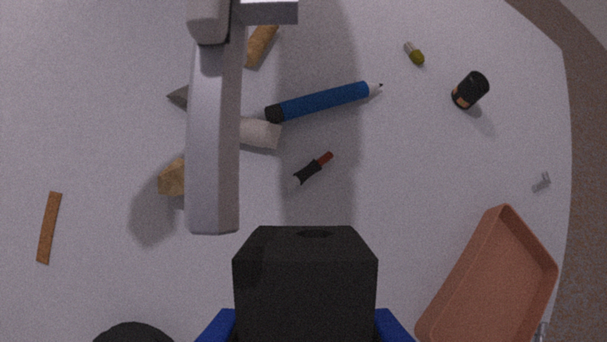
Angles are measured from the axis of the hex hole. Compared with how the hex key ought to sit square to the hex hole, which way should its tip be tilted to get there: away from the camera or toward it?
Away from the camera
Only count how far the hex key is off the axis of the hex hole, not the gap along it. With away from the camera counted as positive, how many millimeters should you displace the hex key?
26 mm
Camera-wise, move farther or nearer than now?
Farther
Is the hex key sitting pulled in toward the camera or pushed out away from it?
Pulled in toward the camera, 26 mm.
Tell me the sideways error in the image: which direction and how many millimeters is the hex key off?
Left, 20 mm
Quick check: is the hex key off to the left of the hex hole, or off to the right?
It's off to the left.
